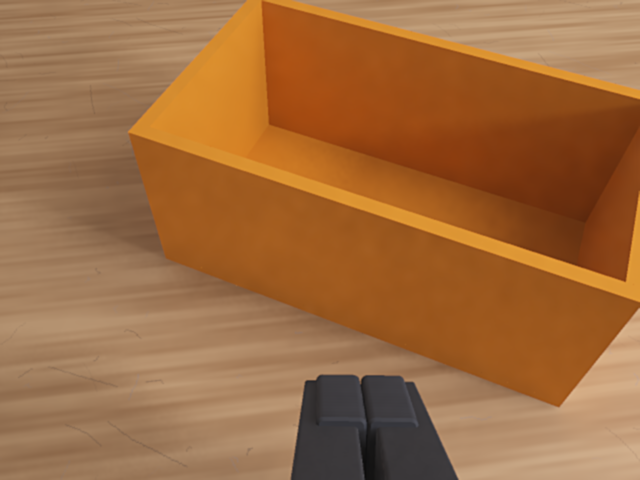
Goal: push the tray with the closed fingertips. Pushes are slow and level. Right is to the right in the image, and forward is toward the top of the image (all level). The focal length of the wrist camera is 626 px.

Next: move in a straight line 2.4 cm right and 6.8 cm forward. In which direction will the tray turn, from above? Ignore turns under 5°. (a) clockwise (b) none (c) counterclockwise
c
